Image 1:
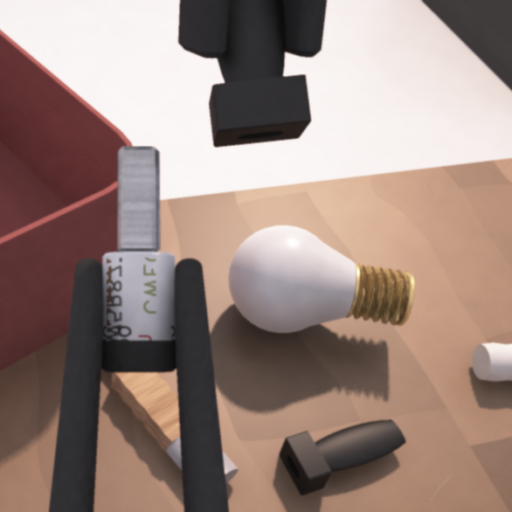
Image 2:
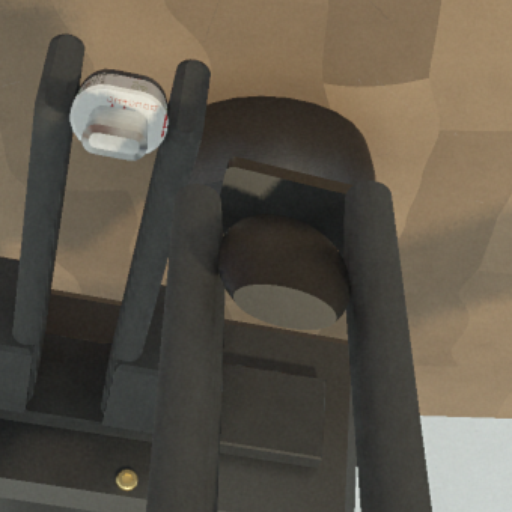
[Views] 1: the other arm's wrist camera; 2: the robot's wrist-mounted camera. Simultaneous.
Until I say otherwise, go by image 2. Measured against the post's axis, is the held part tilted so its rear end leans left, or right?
Left
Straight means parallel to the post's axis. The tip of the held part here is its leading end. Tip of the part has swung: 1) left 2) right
2
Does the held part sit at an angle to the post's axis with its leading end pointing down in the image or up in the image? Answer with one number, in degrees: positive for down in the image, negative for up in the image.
1
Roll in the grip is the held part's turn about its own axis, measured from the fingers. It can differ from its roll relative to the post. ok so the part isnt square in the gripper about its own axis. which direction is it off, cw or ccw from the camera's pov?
cw
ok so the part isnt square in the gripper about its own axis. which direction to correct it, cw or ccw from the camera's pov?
ccw
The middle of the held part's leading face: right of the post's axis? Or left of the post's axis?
Right
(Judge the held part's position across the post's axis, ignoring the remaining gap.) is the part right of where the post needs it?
yes
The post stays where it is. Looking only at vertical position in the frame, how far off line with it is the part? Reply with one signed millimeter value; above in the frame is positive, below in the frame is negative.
-11 mm
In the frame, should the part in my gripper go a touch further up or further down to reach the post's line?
up
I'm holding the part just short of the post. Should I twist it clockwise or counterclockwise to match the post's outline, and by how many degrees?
Counterclockwise, 2 degrees.
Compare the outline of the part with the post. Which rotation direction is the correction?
Counterclockwise
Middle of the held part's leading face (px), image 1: (260, 135)
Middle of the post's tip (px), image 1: (138, 147)
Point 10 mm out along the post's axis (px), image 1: (138, 103)
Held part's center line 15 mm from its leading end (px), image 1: (252, 67)
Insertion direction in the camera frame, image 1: [0.00, 1.00, -0.09]
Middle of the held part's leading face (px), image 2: (283, 217)
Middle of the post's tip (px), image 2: (114, 143)
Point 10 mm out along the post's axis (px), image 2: (111, 155)
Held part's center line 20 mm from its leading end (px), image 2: (283, 247)
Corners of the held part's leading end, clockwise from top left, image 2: (229, 154), (359, 186), (335, 279), (207, 248)
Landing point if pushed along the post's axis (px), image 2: (282, 216)
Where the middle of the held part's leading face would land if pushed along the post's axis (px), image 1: (260, 140)
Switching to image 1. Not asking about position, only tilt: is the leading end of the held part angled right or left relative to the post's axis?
Right
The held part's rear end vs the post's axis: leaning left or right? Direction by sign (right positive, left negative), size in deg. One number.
-6
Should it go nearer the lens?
No
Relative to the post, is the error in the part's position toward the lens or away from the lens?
Toward the lens
